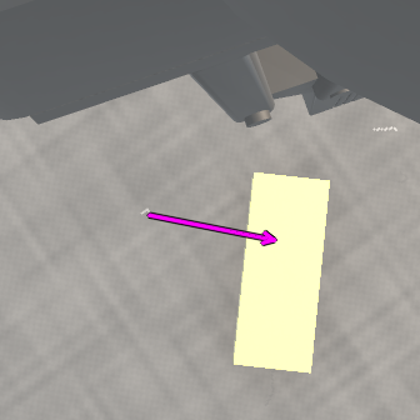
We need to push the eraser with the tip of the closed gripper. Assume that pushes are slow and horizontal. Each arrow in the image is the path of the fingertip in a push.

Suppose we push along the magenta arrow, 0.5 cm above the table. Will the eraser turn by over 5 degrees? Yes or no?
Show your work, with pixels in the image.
The push goes from [149, 215] to [273, 239].
In the image, it goes mostly right.
The center of mass is at [280, 271].
The push's line passes above the center of mass.
Pushing right, above the center of mass, turns it clockwise.
Answer: Yes
